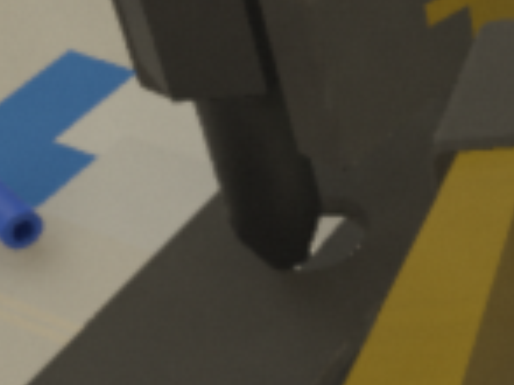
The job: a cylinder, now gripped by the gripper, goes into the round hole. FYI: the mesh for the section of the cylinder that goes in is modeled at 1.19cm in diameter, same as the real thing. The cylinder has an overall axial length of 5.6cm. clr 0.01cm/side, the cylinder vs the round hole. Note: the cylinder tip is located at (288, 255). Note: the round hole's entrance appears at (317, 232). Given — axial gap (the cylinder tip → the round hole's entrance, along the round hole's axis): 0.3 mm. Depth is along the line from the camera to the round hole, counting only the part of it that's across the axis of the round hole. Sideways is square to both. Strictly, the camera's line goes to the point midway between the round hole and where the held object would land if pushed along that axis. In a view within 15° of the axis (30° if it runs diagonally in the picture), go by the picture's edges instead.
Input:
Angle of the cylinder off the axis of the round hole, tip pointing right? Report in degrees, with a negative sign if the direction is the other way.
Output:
-1
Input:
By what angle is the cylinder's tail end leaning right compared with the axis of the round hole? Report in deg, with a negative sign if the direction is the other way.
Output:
1
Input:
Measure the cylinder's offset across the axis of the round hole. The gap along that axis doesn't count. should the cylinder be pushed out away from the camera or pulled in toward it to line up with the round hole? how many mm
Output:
pushed out away from the camera, 3.1 mm
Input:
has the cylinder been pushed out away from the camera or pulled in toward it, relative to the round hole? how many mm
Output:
pulled in toward the camera, 3.1 mm
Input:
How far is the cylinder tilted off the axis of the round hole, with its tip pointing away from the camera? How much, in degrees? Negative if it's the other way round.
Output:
-2
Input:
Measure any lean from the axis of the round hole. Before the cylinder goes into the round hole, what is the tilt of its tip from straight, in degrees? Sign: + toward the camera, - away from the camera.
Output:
+2°
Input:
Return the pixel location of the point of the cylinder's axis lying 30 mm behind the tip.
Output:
(238, 78)
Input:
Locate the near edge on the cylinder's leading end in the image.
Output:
(292, 269)
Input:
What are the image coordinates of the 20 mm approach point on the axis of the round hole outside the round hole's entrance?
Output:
(286, 122)
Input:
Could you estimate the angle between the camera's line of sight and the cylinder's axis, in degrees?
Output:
50°
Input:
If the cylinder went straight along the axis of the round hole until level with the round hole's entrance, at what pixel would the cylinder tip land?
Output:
(288, 257)
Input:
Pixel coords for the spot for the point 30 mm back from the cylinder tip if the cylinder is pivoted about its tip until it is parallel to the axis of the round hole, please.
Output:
(236, 84)
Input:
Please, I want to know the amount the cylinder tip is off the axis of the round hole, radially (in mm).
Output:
5.4 mm
